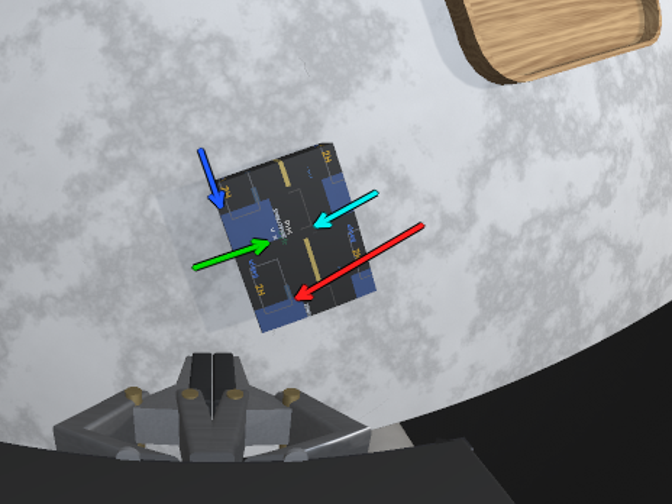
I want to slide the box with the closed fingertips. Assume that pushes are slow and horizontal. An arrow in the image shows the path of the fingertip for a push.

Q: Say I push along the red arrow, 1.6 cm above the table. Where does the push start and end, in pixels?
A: From (421, 225) to (297, 297)

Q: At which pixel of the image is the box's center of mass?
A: (293, 236)

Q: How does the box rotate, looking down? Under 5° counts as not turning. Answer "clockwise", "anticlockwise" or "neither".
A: clockwise
